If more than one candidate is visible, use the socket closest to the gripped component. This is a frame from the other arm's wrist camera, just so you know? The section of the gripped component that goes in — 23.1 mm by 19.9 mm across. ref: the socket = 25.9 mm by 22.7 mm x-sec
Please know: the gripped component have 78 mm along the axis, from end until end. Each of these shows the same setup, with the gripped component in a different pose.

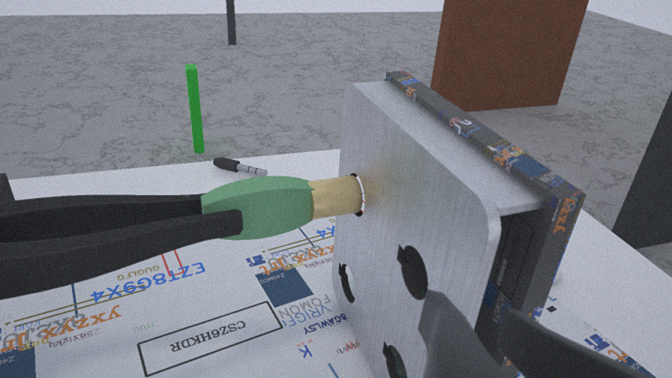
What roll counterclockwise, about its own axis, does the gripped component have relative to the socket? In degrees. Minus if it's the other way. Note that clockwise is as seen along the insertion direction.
0

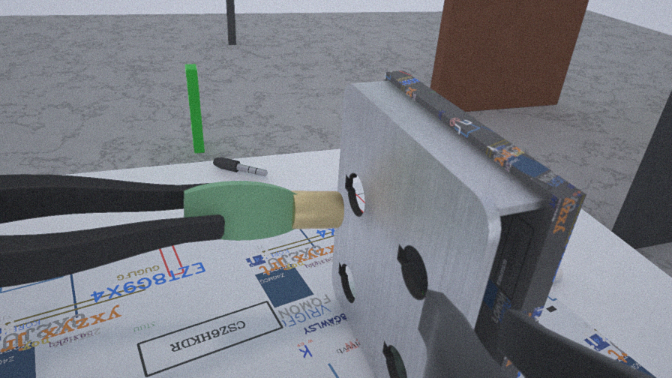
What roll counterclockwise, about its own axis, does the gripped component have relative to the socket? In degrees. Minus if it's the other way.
+21

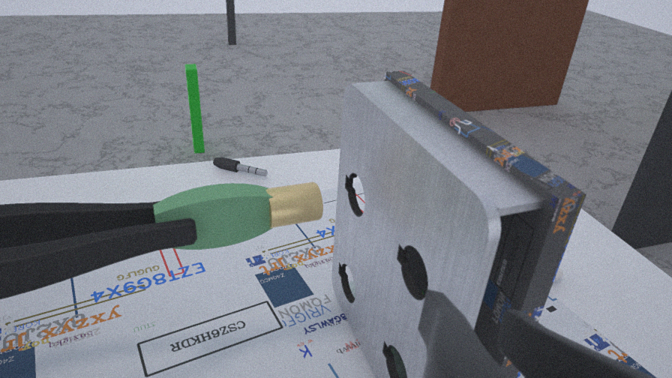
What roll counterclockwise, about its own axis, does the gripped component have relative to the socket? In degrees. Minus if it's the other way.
0

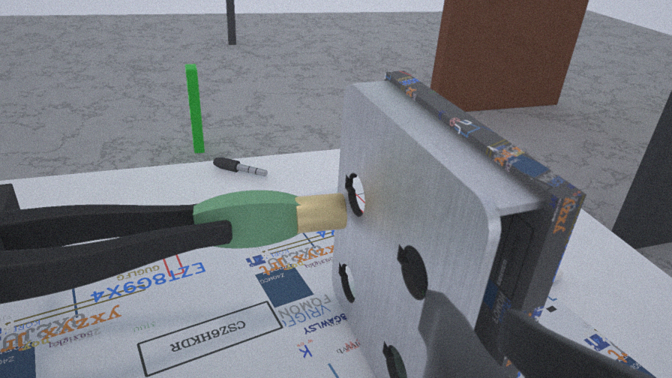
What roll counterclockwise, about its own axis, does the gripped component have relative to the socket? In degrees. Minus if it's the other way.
+1
